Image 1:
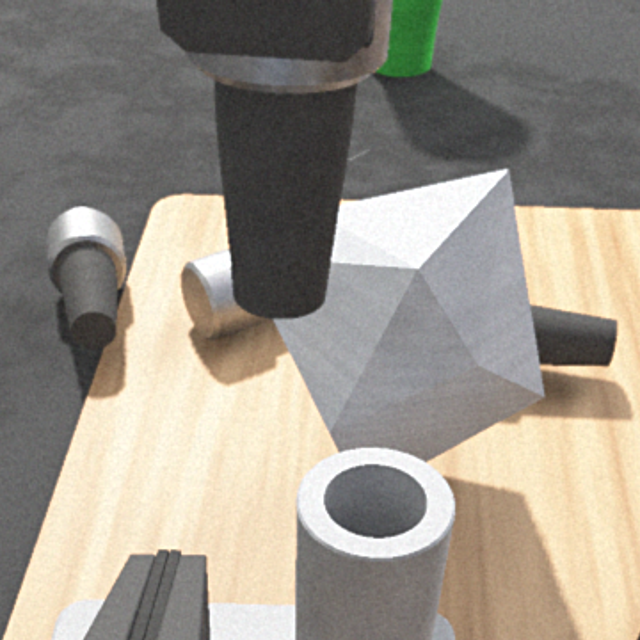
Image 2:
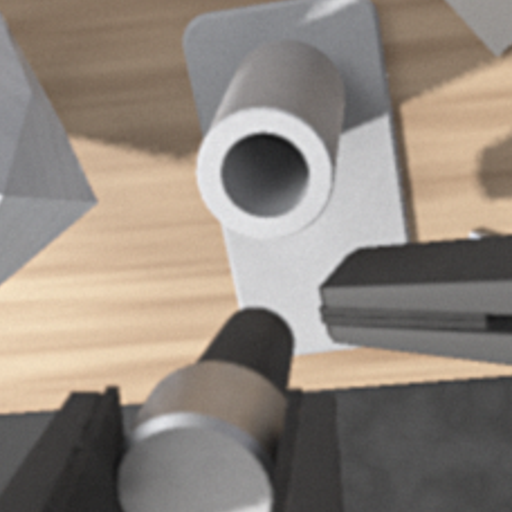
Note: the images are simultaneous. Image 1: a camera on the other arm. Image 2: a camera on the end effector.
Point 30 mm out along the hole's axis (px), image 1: (392, 314)
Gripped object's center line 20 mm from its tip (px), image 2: (229, 409)
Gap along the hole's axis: 32.1 mm

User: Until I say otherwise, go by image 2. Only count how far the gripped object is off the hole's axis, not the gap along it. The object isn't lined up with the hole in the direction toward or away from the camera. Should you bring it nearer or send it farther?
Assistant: Nearer
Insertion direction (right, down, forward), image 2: [0.05, -0.46, 0.88]

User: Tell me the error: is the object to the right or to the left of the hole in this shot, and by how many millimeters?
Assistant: To the right, 4.9 millimeters

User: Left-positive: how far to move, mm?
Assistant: 4.9 mm
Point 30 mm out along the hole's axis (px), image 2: (244, 248)
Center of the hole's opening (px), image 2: (265, 175)
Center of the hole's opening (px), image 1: (375, 499)
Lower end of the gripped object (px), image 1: (279, 295)
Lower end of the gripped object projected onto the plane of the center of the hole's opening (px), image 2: (277, 251)
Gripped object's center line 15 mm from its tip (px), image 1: (283, 163)
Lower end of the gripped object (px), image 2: (257, 340)
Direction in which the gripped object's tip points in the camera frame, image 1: [-0.02, 0.73, 0.69]

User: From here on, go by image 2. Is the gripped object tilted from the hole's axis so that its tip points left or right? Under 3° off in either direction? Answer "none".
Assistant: Right

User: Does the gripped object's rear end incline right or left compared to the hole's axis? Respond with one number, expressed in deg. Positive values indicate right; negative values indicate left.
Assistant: -5
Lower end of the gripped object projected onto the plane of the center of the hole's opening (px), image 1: (281, 495)

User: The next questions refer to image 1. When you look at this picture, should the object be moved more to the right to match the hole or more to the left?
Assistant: right

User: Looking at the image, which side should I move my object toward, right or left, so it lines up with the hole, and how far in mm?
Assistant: Right, 12.9 mm

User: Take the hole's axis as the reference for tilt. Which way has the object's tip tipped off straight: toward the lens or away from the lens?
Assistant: Toward the lens, by 4°.
